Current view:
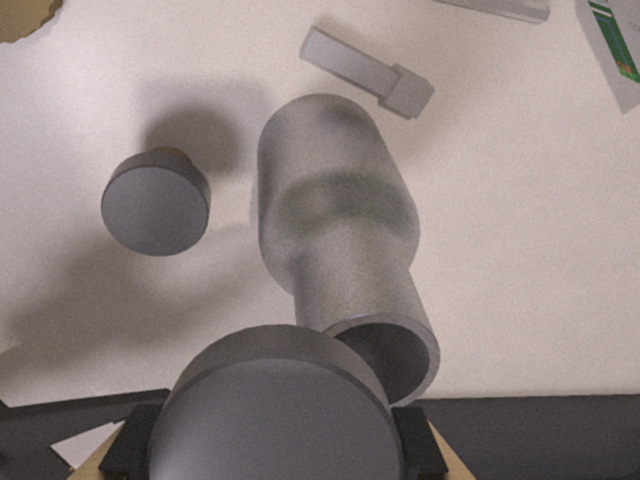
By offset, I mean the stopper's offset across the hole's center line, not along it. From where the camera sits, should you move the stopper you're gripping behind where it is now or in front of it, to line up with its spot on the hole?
Behind
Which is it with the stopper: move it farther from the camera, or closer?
Move it farther from the camera, 15.0 mm.
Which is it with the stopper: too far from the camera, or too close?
Too close to the camera, 15.0 mm.
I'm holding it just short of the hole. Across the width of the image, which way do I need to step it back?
To the right.
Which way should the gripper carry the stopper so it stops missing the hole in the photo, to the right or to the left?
It should carry it to the right.
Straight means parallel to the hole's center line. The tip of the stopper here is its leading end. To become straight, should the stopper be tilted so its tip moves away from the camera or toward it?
It should be tilted so its tip moves toward the camera.
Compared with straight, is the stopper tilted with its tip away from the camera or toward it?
It's tilted with its tip away from the camera.
